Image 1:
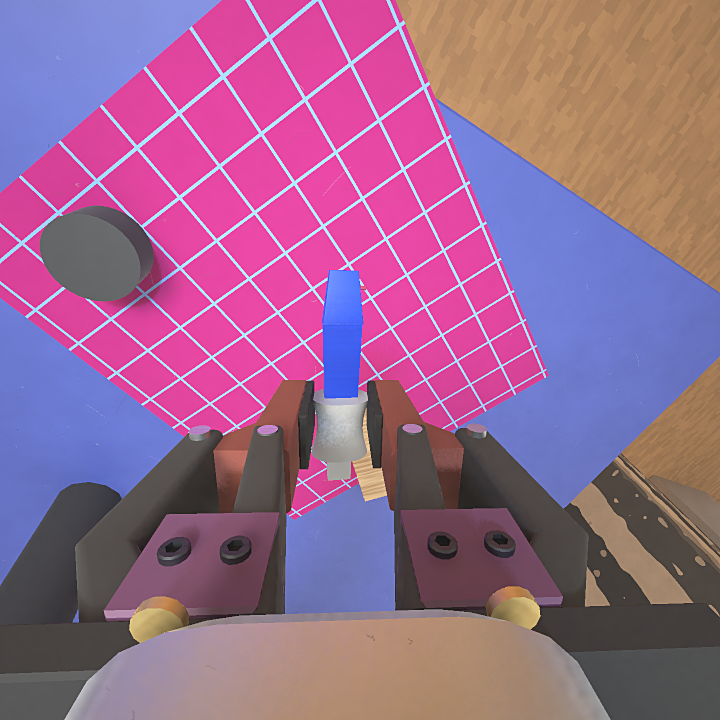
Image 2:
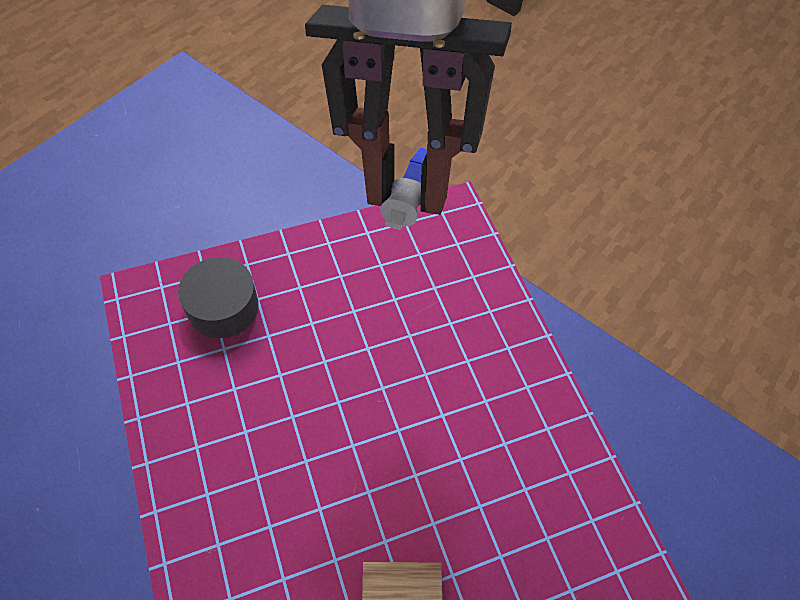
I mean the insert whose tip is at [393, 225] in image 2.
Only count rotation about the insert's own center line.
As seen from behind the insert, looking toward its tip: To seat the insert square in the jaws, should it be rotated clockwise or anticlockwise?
Clockwise
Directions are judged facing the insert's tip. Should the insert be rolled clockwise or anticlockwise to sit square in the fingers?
Anticlockwise
